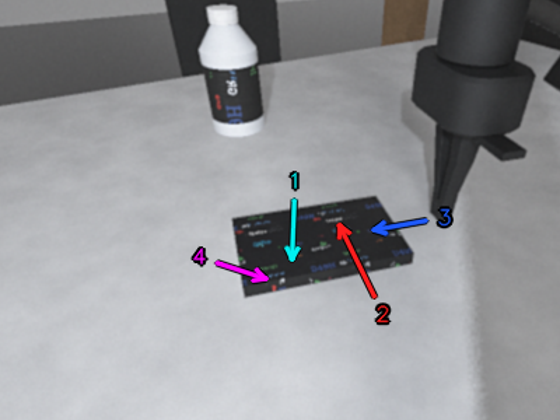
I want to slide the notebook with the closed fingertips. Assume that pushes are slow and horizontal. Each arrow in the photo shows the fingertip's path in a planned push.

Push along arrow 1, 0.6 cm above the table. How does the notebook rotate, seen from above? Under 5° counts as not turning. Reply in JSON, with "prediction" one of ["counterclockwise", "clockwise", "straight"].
{"prediction": "counterclockwise"}
